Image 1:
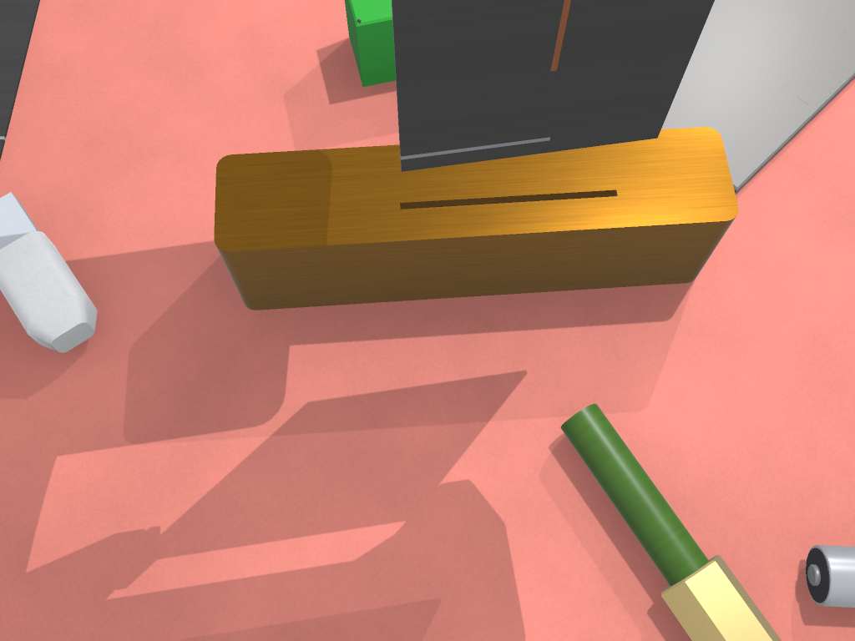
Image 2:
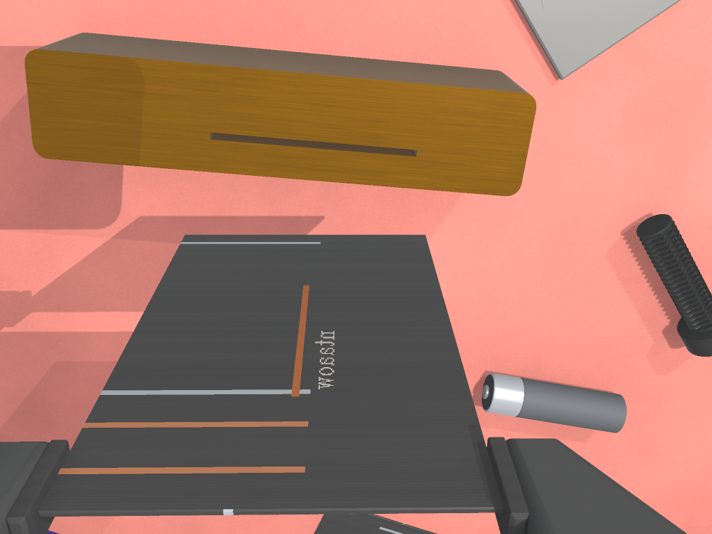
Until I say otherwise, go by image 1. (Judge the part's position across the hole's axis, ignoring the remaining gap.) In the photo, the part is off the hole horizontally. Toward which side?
The right side
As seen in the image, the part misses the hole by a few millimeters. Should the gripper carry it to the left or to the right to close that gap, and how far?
To the left, 3 mm
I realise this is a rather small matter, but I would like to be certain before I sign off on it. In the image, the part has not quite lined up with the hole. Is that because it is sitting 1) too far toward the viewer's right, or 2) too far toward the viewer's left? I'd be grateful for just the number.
1
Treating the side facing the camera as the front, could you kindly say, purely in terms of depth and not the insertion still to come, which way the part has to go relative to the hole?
Toward the back
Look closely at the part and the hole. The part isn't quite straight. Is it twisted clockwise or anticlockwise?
anticlockwise
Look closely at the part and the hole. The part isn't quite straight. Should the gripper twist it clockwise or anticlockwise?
clockwise
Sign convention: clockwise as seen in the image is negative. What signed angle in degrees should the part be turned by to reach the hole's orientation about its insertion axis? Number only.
-5
